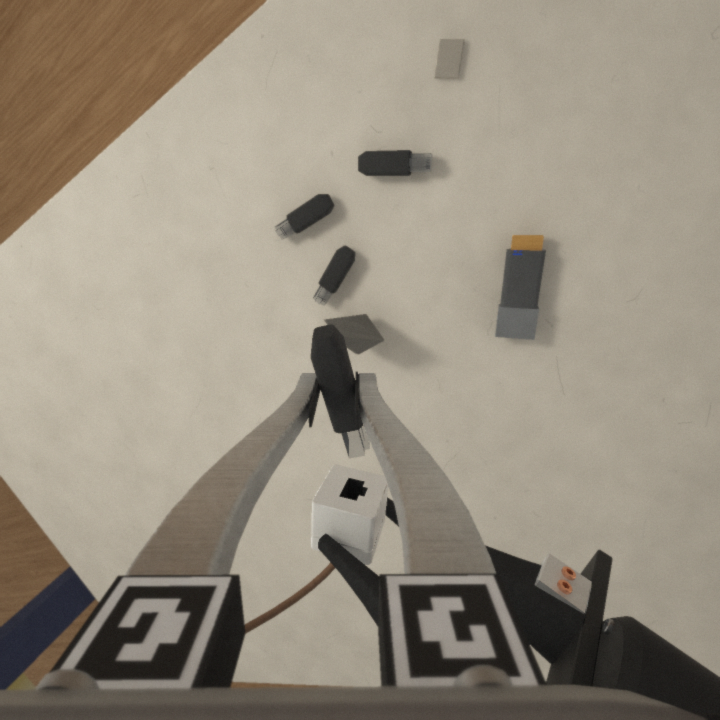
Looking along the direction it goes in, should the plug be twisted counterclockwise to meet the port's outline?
No.

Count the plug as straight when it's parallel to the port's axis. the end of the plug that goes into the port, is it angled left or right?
right

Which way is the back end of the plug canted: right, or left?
It's canted left.

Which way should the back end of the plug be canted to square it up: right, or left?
It should be canted right.

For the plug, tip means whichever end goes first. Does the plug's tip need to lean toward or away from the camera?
It needs to lean toward the camera.

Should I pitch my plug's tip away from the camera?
No.

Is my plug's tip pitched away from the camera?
Yes.

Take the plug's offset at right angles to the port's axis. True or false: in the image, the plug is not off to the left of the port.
True

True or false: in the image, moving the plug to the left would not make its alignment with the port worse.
True

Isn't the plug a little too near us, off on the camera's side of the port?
No
